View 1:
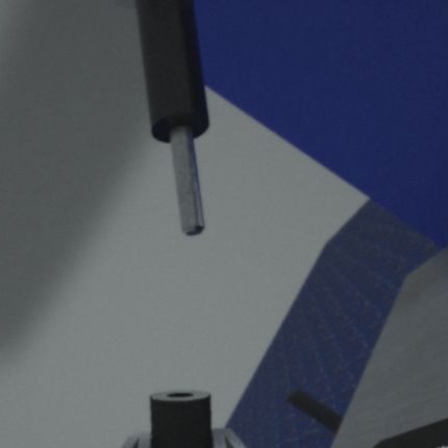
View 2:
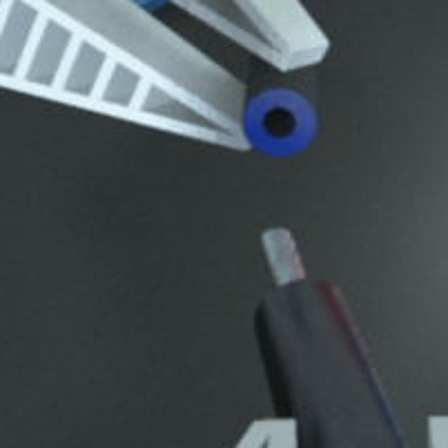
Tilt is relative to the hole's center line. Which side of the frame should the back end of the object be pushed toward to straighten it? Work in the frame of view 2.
Left

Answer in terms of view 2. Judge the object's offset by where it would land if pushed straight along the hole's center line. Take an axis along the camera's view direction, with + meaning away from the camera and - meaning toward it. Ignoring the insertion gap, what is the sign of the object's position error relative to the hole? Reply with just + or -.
+

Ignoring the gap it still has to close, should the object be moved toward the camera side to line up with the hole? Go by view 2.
Yes

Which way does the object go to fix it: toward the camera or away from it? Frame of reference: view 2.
Toward the camera, 3.7 mm.

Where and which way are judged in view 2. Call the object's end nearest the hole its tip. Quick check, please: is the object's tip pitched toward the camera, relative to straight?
No

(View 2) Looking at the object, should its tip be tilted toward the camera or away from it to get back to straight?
toward

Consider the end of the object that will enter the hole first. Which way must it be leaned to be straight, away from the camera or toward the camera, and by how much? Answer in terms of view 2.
Toward the camera, 2°
